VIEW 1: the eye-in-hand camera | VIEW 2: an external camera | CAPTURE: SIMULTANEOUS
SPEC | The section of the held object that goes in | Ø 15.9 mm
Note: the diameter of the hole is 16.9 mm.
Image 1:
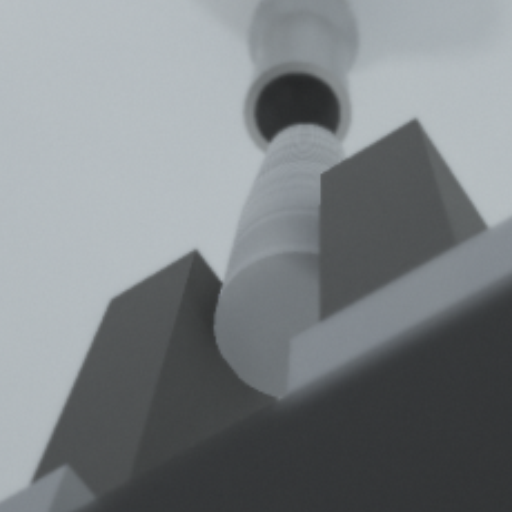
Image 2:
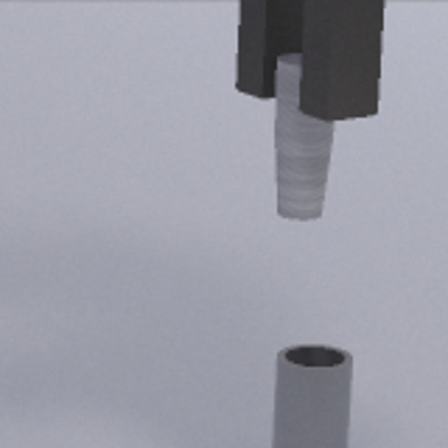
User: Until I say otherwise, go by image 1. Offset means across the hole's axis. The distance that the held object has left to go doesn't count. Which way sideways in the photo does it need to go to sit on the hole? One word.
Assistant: left
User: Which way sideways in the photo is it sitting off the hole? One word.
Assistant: right
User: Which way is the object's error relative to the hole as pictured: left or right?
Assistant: Right
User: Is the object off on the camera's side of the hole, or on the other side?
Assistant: the camera's side
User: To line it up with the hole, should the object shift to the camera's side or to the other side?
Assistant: the other side
